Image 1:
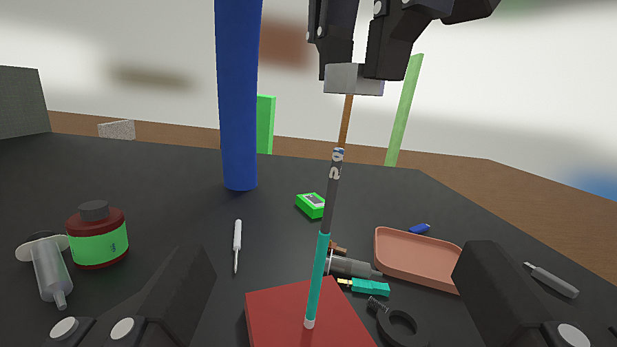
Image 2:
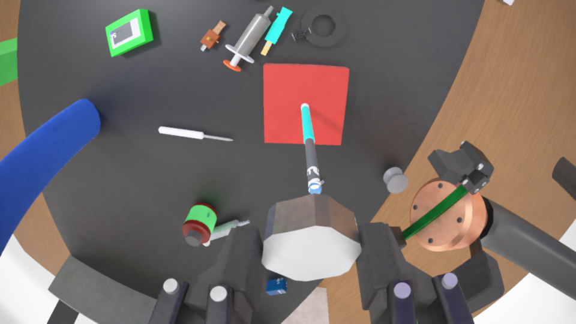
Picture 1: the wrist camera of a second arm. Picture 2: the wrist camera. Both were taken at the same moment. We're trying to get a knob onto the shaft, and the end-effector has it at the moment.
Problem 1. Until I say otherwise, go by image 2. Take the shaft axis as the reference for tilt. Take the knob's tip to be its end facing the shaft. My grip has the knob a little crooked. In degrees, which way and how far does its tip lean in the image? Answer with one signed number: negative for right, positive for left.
-1.9°
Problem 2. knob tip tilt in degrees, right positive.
1.9
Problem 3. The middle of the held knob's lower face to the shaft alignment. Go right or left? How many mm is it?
3.6 mm right
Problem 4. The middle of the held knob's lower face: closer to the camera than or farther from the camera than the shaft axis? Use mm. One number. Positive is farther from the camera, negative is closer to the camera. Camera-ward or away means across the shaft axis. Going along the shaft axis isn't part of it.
-6.5
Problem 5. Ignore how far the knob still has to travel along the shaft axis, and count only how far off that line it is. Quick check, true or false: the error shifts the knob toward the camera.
True
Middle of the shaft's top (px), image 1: [339, 148]
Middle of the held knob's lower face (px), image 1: [353, 94]
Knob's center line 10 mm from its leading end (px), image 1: [355, 75]
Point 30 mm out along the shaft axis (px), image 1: [348, 93]
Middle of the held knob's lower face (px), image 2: [309, 226]
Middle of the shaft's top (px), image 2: [315, 190]
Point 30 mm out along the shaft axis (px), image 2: [320, 237]
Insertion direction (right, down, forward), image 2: [0.02, -0.49, 0.87]
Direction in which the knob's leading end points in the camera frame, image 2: [0.04, -0.55, 0.84]
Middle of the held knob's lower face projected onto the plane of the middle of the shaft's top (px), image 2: [306, 180]
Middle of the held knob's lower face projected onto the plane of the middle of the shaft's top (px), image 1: [343, 146]
